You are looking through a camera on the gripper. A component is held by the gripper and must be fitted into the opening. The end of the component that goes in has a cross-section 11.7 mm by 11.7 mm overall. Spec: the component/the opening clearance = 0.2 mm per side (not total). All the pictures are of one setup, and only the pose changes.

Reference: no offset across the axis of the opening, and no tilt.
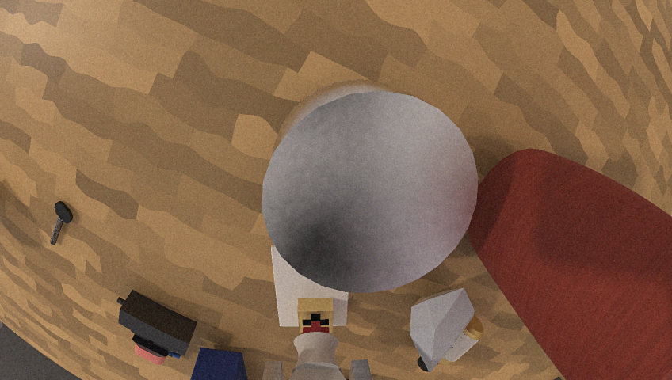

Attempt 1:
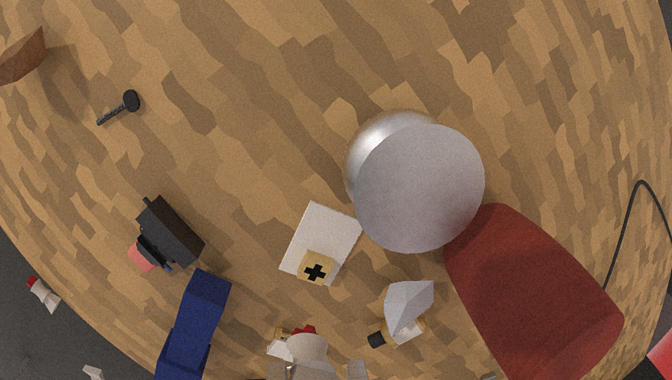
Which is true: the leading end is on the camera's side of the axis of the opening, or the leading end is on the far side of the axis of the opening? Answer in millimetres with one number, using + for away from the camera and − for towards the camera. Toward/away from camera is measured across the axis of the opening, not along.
1.3

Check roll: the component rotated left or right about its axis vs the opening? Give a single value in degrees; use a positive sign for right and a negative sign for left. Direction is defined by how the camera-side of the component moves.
6

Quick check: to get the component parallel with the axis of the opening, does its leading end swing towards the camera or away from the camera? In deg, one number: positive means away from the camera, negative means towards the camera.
-5

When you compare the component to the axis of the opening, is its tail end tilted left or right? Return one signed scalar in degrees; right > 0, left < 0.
9
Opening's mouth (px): x=315, y=272
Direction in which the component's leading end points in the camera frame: [-0.21, -0.29, 0.93]

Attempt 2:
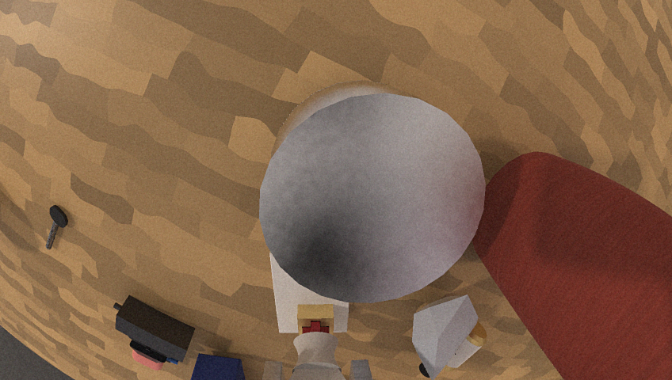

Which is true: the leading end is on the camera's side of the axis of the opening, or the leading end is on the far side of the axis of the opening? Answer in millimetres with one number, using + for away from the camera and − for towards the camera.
-0.1

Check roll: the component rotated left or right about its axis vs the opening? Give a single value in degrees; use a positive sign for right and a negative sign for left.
0

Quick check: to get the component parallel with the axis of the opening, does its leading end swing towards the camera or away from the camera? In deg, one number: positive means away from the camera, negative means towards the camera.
0

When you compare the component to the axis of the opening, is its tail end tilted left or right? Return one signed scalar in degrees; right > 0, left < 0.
0
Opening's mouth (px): x=315, y=329
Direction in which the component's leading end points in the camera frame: [-0.06, -0.37, 0.93]

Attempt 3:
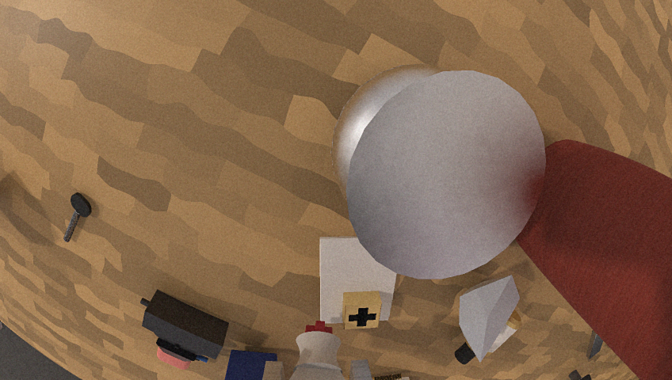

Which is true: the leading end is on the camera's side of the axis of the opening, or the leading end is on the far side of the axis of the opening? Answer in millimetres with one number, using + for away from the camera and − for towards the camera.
3.8

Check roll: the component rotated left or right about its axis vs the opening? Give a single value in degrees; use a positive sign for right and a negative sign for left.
7

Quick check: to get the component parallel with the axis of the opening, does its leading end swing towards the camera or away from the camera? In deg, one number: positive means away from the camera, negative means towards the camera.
2

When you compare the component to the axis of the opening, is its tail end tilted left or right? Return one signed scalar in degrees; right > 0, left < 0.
-3
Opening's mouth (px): x=362, y=317
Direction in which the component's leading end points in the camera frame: [-0.02, -0.40, 0.92]

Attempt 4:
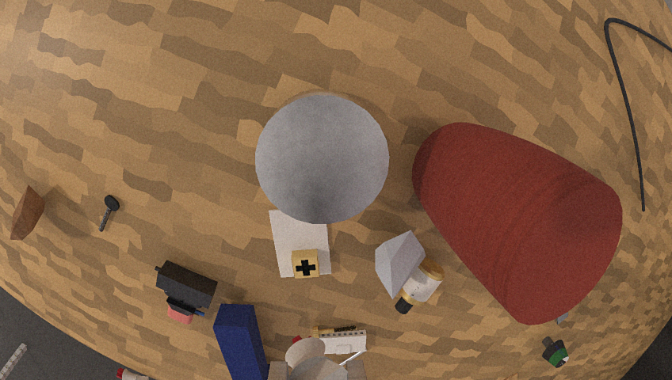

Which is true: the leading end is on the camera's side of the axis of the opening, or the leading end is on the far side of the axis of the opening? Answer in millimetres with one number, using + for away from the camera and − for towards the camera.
2.8

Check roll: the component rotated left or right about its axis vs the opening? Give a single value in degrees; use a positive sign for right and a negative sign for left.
-26

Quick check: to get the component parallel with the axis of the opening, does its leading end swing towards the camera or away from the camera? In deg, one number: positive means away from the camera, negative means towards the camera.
-19

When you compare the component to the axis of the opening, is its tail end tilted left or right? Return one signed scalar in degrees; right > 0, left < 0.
10
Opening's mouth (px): x=305, y=268
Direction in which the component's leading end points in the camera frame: [-0.25, -0.02, 0.97]

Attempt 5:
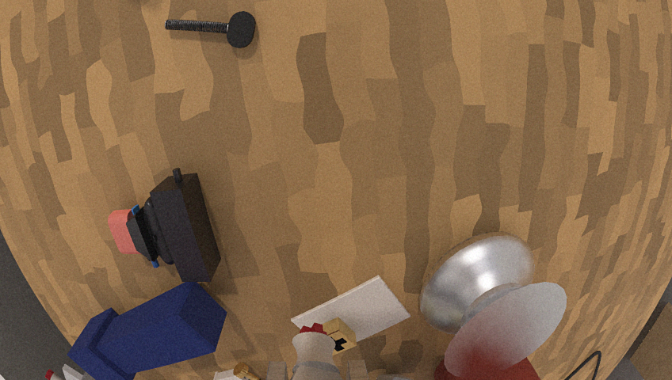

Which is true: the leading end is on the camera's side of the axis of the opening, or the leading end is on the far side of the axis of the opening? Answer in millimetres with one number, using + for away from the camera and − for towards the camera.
-12.9

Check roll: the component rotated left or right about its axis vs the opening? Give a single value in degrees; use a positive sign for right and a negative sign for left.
-29

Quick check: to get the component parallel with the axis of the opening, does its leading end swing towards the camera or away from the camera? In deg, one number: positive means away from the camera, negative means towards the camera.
-3

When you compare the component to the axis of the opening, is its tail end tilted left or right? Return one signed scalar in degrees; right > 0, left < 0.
4
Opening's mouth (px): x=334, y=344
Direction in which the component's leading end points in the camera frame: [-0.11, -0.33, 0.94]

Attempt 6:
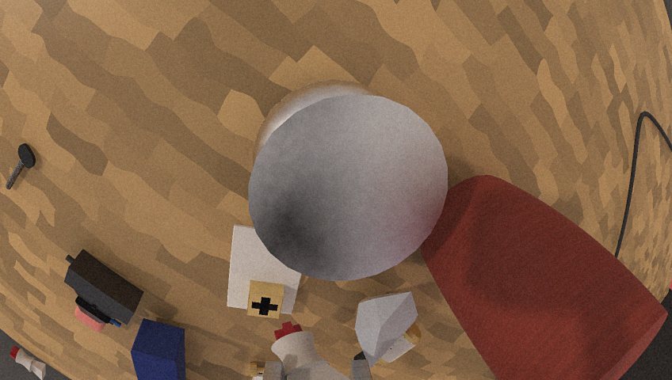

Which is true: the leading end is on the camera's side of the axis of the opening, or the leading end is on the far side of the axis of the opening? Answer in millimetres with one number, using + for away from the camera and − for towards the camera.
1.6

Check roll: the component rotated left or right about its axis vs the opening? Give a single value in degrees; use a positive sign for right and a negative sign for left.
-13

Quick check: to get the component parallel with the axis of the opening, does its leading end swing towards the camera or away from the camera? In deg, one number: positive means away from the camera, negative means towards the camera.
2

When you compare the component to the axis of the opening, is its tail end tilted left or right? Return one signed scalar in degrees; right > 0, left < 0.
16
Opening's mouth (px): x=264, y=306
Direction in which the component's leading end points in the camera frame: [-0.43, -0.42, 0.80]

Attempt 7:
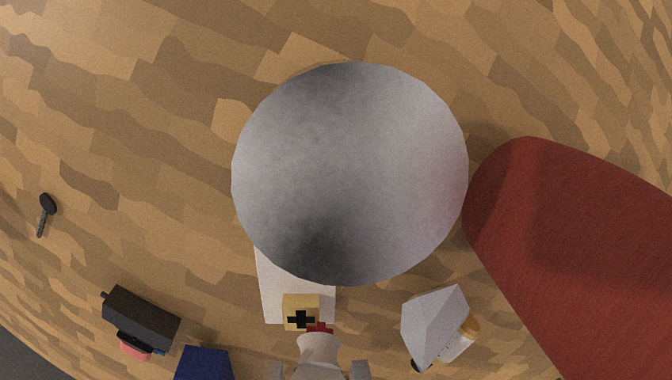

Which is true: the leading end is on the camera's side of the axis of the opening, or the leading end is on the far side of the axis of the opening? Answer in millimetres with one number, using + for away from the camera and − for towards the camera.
6.3

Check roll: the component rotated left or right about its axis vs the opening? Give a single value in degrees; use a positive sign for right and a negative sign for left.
9

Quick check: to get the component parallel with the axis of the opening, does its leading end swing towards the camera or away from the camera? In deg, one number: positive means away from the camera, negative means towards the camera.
0

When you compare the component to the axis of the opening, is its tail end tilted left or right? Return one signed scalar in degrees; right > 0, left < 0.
-3
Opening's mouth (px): x=301, y=319
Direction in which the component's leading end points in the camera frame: [-0.01, -0.37, 0.93]
